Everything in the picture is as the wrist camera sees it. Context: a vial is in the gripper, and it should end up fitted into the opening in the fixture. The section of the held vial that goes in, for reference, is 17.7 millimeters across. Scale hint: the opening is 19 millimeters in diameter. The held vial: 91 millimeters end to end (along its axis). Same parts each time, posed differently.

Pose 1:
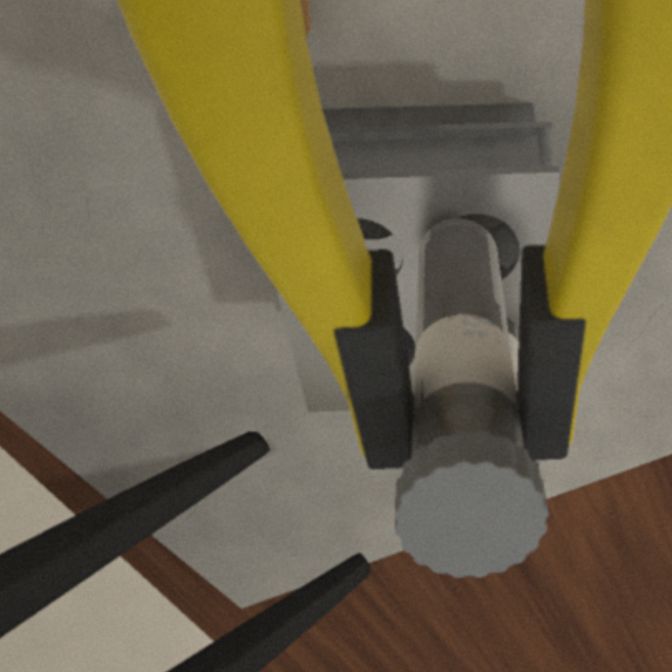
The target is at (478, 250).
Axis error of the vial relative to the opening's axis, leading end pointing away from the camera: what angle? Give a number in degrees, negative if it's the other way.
7
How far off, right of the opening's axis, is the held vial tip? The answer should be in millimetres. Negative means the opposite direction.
-4.5
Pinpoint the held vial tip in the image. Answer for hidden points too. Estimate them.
(458, 253)

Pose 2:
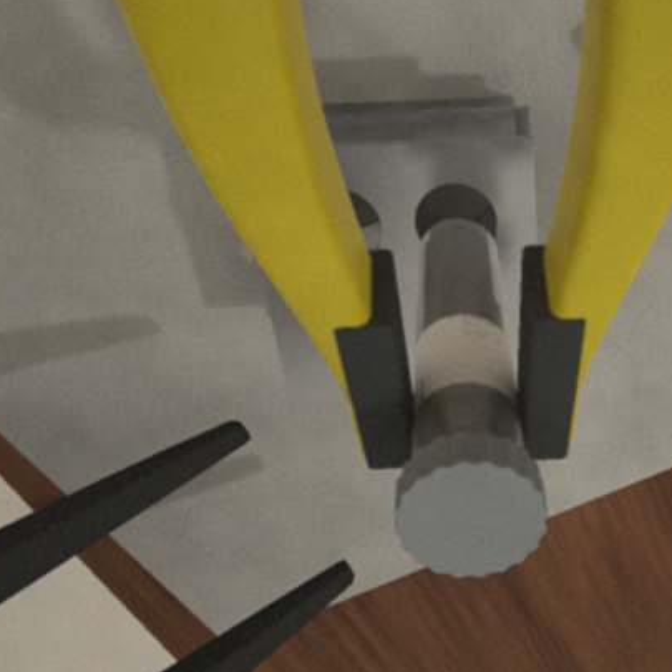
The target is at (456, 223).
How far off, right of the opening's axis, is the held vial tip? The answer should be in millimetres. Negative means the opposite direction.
0.9
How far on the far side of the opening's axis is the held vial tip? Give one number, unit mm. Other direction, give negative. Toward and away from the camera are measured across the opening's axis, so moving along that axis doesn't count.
3.8
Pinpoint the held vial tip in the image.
(458, 253)

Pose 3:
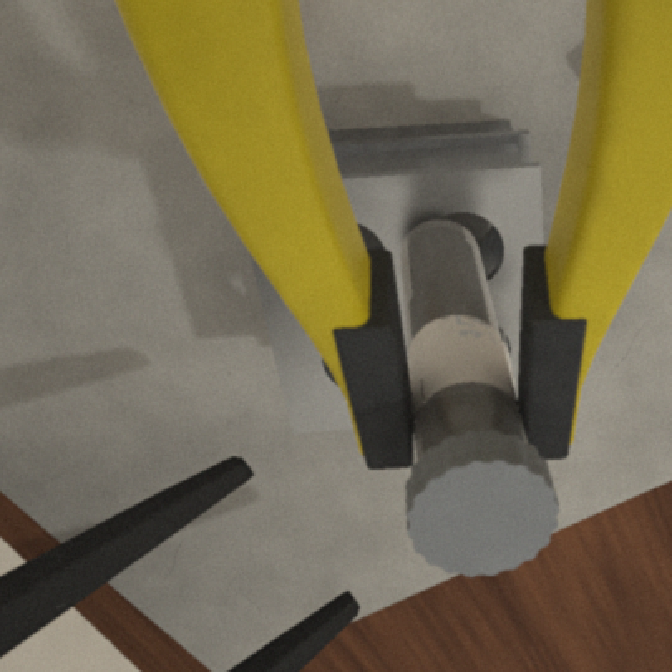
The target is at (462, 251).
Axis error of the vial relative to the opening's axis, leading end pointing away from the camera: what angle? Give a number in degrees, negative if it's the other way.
0
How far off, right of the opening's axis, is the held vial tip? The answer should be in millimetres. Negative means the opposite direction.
-5.3
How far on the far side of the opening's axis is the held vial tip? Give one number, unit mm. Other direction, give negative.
-0.4
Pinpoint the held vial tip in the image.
(439, 254)

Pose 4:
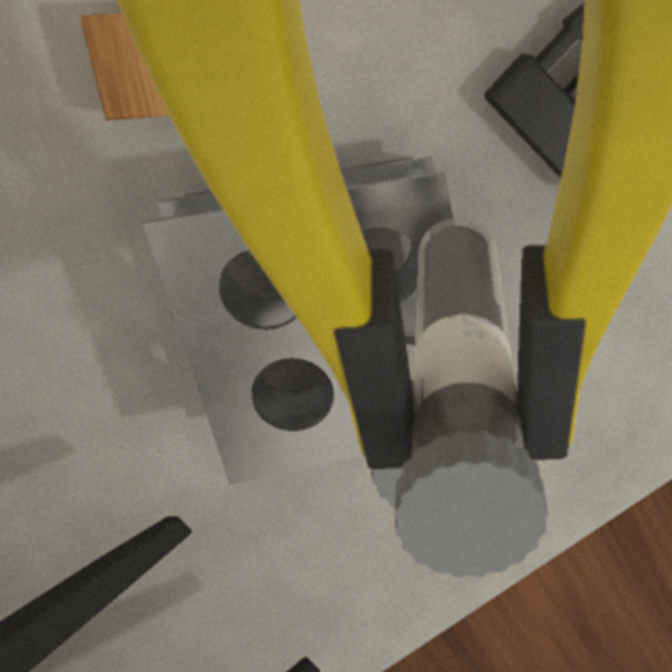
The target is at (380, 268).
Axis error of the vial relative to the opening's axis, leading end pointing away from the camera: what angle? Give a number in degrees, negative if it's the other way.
-7
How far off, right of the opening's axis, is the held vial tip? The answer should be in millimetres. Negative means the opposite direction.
17.5
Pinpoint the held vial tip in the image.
(458, 253)

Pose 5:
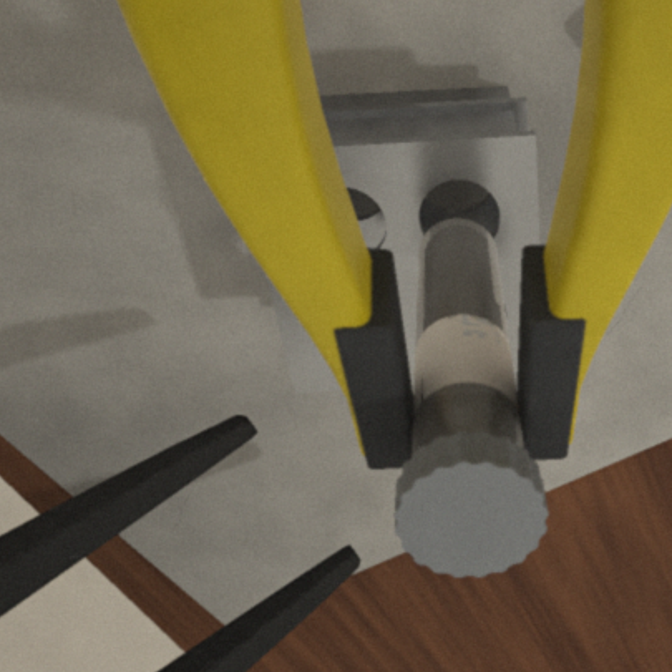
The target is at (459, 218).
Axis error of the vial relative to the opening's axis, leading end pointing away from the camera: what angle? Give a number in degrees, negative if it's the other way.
3
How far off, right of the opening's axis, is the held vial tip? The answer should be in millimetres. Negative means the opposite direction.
-0.9
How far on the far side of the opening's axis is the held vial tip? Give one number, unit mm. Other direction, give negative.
3.2
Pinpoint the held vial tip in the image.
(458, 253)

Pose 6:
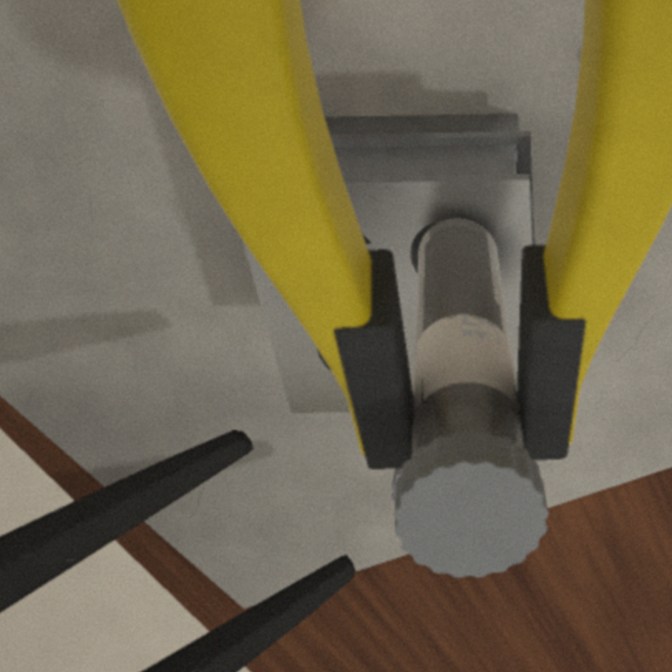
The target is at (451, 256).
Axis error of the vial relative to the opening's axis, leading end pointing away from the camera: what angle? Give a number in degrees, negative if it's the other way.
7
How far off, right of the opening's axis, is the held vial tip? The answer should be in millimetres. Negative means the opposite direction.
1.3
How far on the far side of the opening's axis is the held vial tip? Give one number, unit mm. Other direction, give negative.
-2.9
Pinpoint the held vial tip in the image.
(458, 253)

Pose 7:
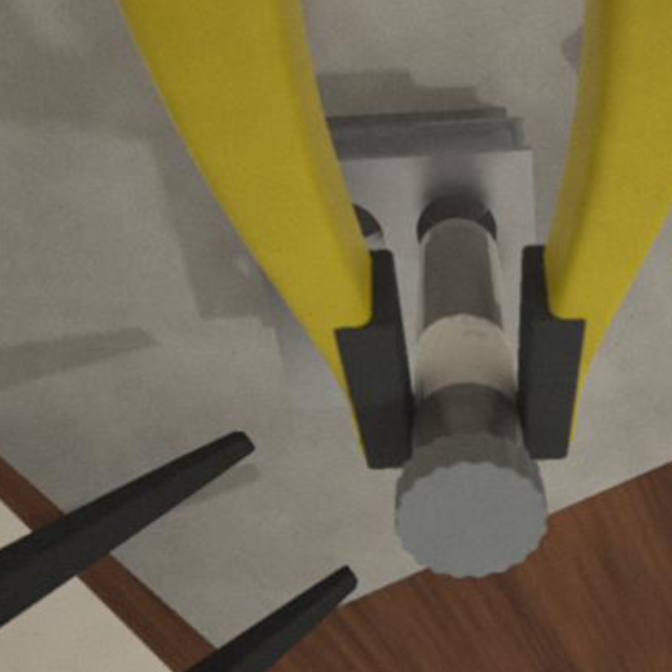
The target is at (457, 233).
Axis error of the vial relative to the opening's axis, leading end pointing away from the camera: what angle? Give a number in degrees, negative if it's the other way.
0
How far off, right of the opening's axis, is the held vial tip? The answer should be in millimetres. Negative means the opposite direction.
0.0
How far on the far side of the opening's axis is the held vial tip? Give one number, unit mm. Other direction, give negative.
0.0
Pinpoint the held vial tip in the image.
(458, 253)

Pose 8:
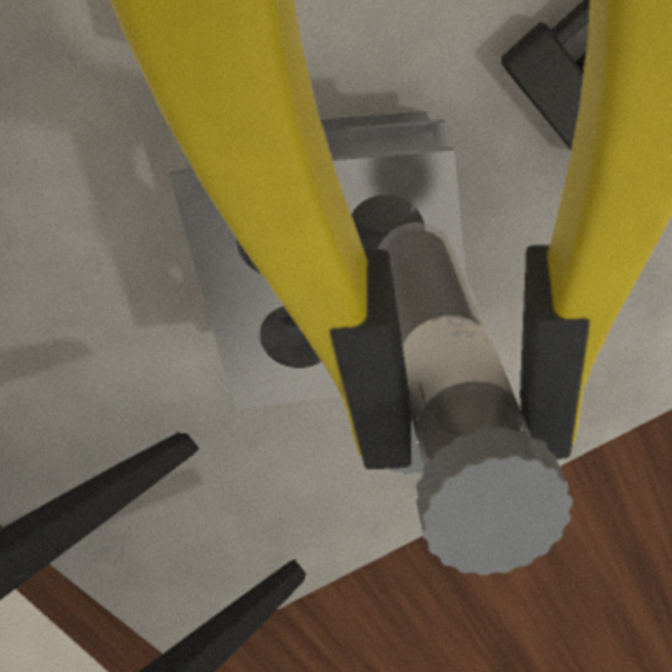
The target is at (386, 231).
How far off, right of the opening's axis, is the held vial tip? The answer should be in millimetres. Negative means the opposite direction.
5.7
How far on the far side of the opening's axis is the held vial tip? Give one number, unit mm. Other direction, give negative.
-3.7
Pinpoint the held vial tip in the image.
(415, 258)
